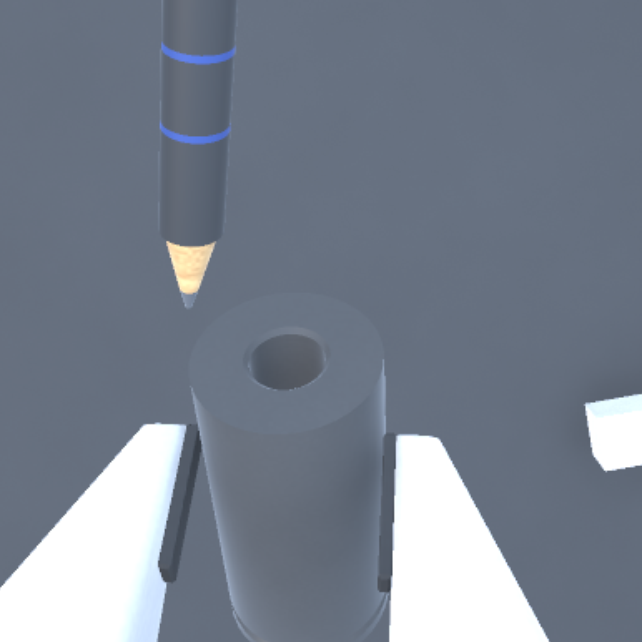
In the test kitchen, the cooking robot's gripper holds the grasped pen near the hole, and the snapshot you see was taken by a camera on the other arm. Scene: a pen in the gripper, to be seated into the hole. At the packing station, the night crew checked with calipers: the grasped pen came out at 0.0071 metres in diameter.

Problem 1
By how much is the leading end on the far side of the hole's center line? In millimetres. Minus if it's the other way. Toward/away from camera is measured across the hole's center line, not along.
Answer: -0.2
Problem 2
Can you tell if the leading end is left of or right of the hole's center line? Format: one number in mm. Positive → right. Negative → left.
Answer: -10.6
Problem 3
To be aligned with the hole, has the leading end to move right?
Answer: yes
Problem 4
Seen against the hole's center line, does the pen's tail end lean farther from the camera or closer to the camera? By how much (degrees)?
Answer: farther, 1.8°
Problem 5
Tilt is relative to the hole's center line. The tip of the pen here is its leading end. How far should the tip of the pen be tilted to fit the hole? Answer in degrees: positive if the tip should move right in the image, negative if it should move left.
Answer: +9.2°
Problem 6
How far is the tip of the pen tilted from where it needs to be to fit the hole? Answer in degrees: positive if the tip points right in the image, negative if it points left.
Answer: -9.2°
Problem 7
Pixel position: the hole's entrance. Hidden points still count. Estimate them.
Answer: (286, 357)
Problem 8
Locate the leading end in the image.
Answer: (188, 306)
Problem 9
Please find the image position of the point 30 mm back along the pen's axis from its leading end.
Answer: (197, 68)
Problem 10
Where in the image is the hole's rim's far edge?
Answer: (281, 331)
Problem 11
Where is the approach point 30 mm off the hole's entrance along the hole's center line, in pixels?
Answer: (266, 153)
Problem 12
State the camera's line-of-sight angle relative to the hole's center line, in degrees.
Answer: 45.0°
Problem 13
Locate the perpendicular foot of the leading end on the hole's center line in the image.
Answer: (280, 290)
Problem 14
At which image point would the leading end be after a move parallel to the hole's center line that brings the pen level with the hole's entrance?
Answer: (200, 373)
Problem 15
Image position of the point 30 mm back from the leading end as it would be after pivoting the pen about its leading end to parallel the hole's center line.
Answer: (147, 74)
